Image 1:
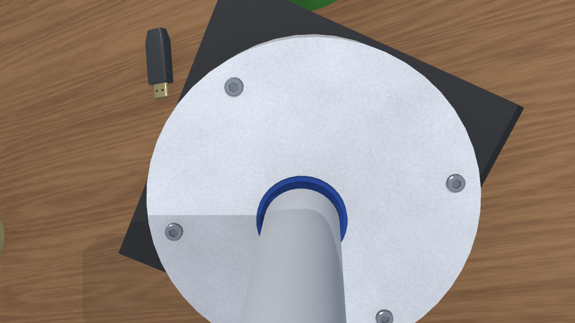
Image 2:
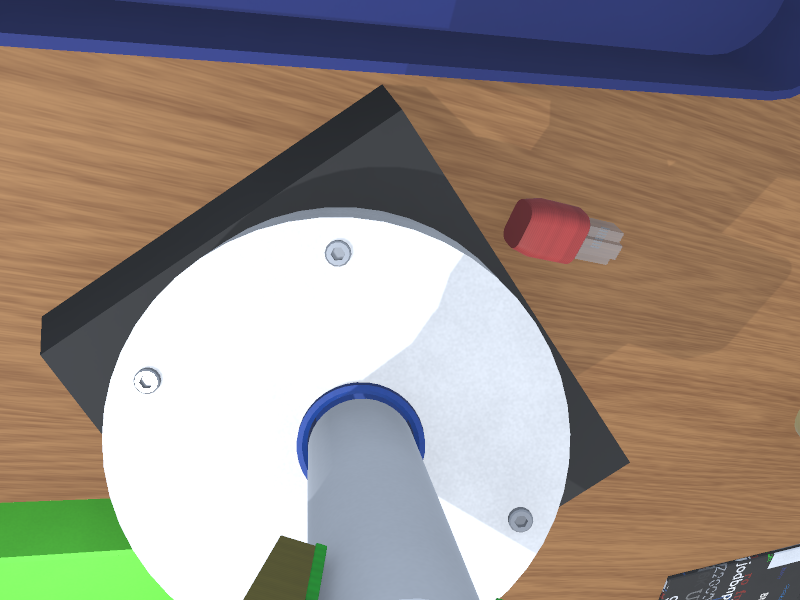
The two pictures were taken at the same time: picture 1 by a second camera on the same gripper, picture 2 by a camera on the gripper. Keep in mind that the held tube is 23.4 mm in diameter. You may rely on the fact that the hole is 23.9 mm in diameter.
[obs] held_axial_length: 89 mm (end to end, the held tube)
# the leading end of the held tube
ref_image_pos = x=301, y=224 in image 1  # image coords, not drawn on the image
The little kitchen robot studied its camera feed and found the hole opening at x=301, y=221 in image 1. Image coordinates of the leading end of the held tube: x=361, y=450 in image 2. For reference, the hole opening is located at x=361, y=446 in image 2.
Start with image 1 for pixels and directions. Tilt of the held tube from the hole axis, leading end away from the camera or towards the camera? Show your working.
If it were straight, the held tube would be seen about 20° from end-on
It's seen about 24° from end-on
Its back end leans 24 - 20 = 4° away from the camera, so its leading end points towards the camera
Answer: Towards

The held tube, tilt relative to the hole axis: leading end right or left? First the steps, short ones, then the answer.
Leading end at x=301, y=224
50 mm back along its center line: x=294, y=314
If it were straight, that would be at x=302, y=300
The difference has a component of 8.7 px left
At about 4.43 px/mm, that's 8.7 / 4.43 = 2.0 mm
Its back end leans asin(2.0 / 50) = 2° that way, so its leading end points right
Answer: Right

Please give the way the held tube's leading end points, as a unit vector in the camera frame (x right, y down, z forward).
[0.06, -0.31, 0.95]

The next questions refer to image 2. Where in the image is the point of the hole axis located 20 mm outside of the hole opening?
x=360, y=482

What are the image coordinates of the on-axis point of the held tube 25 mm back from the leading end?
x=369, y=492

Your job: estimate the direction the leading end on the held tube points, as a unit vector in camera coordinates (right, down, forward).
[-0.11, -0.14, 0.98]

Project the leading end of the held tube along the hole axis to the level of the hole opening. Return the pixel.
x=361, y=446

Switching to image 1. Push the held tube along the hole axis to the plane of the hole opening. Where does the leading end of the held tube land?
x=301, y=221
